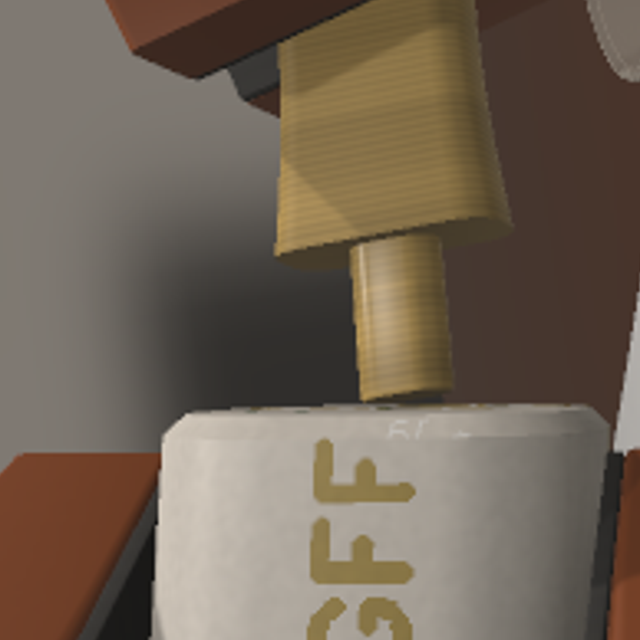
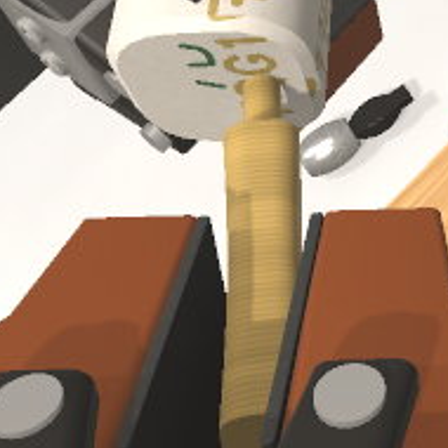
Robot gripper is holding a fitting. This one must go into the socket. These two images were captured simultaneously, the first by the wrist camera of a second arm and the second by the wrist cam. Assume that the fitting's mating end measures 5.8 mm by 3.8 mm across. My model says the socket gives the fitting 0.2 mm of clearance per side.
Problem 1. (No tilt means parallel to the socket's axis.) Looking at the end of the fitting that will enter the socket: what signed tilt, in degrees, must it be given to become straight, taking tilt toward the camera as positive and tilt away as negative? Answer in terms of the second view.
9.9°

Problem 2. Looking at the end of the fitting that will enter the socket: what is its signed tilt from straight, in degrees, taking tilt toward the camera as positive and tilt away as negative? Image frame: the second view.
-9.9°

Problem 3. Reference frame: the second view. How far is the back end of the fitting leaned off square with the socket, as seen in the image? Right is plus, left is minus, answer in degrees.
5.3°

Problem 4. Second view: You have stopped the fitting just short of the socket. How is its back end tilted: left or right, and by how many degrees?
Right, 5.3°

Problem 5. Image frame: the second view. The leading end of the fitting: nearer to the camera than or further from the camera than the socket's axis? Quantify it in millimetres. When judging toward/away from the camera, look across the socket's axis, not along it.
nearer, 2 mm

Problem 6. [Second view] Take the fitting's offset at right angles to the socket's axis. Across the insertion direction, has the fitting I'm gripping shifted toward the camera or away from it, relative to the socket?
It has shifted toward the camera.

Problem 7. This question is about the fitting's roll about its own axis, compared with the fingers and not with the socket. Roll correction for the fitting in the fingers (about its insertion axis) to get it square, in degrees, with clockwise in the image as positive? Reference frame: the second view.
-7.3°

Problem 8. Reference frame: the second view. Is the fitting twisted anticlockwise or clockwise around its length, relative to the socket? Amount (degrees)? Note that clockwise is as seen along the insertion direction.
clockwise, 8.1 degrees

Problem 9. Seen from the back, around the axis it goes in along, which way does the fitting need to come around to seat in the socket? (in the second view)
Counterclockwise

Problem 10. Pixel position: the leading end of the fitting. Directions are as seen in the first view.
(408, 396)

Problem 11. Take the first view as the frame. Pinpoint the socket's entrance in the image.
(436, 406)

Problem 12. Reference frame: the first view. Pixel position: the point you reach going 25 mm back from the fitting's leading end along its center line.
(377, 26)

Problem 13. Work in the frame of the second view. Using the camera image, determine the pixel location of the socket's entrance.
(266, 94)

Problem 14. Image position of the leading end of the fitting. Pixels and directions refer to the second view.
(262, 91)

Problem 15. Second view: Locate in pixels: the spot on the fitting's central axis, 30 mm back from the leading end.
(268, 362)

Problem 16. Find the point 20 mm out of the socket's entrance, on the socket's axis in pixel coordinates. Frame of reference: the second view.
(247, 276)

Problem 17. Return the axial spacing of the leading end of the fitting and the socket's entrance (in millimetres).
1 mm

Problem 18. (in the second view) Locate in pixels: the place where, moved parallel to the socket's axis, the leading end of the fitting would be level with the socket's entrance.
(263, 85)

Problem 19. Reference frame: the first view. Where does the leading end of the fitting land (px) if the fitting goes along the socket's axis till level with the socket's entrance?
(407, 407)
